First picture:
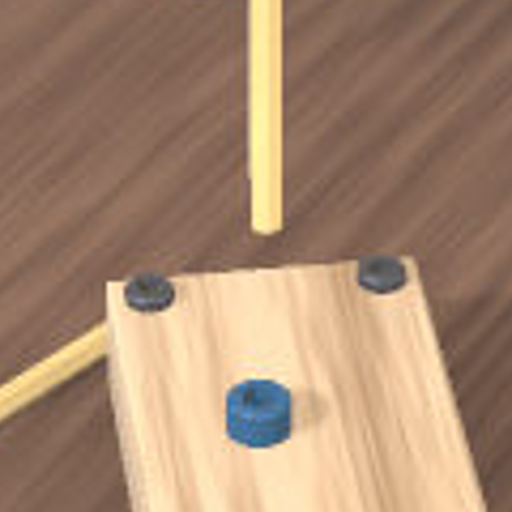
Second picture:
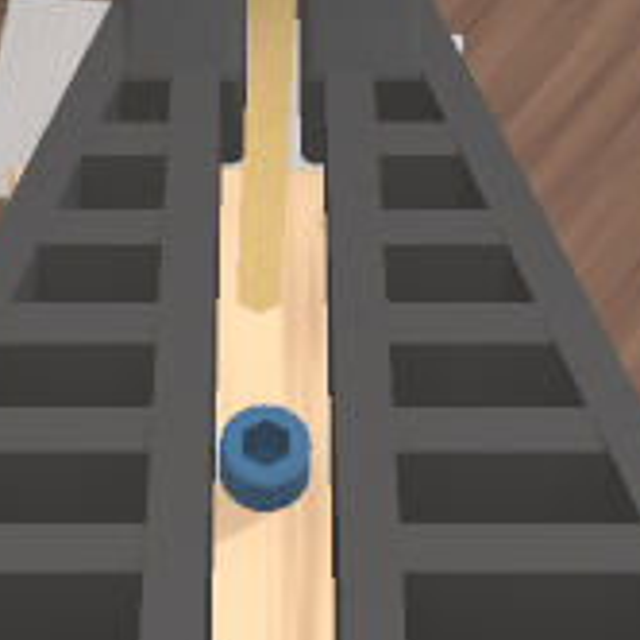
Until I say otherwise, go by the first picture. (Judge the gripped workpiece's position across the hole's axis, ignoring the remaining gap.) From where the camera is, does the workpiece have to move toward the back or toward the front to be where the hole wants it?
front

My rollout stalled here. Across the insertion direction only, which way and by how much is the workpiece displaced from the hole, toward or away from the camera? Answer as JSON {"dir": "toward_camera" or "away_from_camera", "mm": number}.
{"dir": "away_from_camera", "mm": 0.9}

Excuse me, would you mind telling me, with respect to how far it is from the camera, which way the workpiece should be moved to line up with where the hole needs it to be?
Nearer the camera

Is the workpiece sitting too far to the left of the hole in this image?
No

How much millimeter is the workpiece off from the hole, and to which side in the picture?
0.9 mm to the right

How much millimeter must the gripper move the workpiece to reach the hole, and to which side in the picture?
0.9 mm to the left
